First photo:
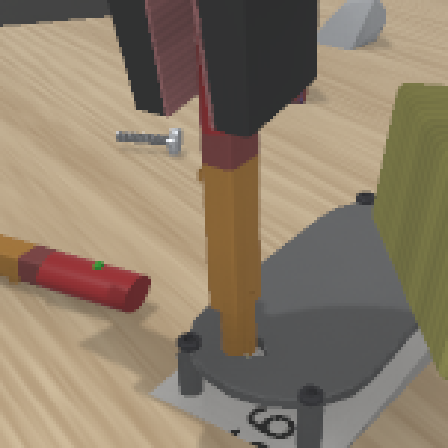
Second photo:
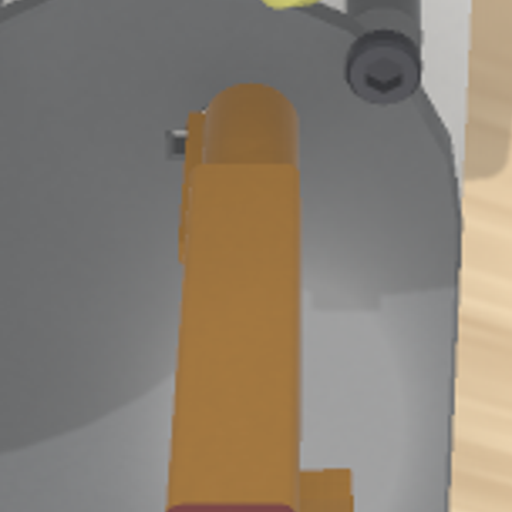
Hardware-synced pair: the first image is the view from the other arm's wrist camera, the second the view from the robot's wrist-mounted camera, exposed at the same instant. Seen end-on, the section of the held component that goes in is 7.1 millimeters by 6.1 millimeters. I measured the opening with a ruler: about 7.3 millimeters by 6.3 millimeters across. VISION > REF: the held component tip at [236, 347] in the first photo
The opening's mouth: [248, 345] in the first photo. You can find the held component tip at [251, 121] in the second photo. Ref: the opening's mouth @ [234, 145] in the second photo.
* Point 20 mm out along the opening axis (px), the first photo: [248, 258]
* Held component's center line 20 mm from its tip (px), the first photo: [233, 259]
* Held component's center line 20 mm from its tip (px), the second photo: [243, 315]
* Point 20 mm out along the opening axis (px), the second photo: [221, 343]
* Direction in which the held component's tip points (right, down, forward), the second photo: [-0.01, -0.70, 0.71]
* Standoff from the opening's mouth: 0.5 mm
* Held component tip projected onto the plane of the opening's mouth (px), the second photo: [251, 116]
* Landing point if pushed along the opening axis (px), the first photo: [236, 349]

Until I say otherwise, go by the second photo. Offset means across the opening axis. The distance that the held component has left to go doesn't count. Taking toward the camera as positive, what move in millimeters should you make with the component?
-2.4 mm

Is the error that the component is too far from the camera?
No

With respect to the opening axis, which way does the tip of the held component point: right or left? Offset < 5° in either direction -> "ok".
ok

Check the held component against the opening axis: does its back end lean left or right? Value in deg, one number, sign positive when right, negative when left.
+0.6

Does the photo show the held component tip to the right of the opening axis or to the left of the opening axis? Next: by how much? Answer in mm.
Right, 1.0 mm

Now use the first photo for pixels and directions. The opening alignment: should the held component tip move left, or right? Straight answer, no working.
Right

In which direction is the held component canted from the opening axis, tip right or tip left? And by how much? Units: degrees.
Right, 1.0°

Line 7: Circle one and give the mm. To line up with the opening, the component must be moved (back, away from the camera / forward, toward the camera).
Back, away from the camera, 1.2 mm

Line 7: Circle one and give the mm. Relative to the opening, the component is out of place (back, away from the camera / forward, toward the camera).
Forward, toward the camera, 1.2 mm
